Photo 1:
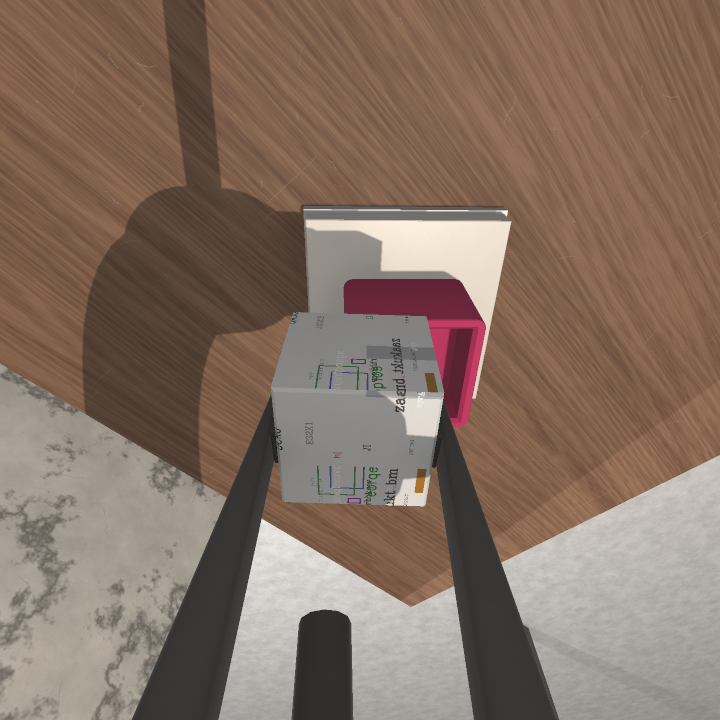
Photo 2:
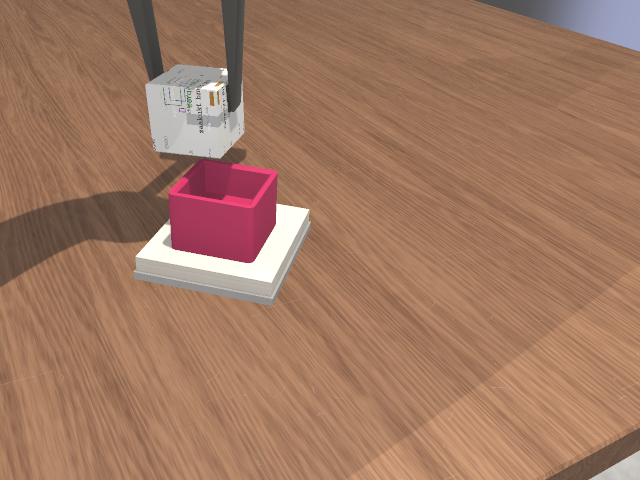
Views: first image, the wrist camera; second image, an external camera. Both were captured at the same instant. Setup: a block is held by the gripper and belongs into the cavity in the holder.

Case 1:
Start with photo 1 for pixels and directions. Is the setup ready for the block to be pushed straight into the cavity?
No. Tilt the block's rear end 3° right, pivoting on its leading end. Move the block 21.5 mm right and 22.7 mm to the far side. Then slide it straight in.
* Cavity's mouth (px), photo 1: [410, 378]
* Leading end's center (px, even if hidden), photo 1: [358, 367]
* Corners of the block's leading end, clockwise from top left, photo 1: [296, 313], [423, 317], [411, 414], [301, 411]
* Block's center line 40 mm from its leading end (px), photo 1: [356, 437]
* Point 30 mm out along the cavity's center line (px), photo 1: [420, 422]
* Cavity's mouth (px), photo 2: [225, 181]
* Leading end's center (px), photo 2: [200, 142]
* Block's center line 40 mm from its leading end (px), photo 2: [196, 87]
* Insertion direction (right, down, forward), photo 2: [-0.07, 0.85, 0.52]
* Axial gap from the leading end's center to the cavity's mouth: 17.9 mm
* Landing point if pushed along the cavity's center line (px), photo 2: [201, 165]
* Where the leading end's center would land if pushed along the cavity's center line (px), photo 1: [356, 344]
